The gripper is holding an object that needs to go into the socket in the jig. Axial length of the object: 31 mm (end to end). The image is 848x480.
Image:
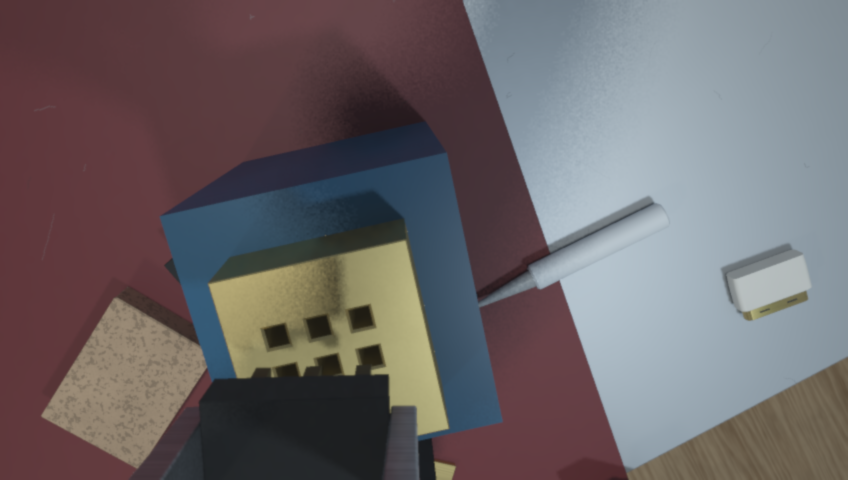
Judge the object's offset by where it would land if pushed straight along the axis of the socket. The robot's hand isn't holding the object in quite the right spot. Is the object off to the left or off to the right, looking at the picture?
It's off to the right.

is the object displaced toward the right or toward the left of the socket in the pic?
toward the right

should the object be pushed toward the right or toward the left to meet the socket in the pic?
toward the left

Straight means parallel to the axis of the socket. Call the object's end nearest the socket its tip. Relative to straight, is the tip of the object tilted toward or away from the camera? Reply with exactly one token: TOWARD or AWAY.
AWAY

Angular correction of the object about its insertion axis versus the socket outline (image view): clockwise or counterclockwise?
counterclockwise

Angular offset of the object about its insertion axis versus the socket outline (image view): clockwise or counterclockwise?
clockwise

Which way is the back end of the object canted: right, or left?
It's canted left.

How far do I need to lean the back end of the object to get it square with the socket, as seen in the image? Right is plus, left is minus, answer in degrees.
2°

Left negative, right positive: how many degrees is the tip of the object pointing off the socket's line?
2°

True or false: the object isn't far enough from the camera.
False

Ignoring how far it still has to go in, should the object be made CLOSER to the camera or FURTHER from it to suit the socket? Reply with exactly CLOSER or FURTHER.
CLOSER

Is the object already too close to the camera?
No
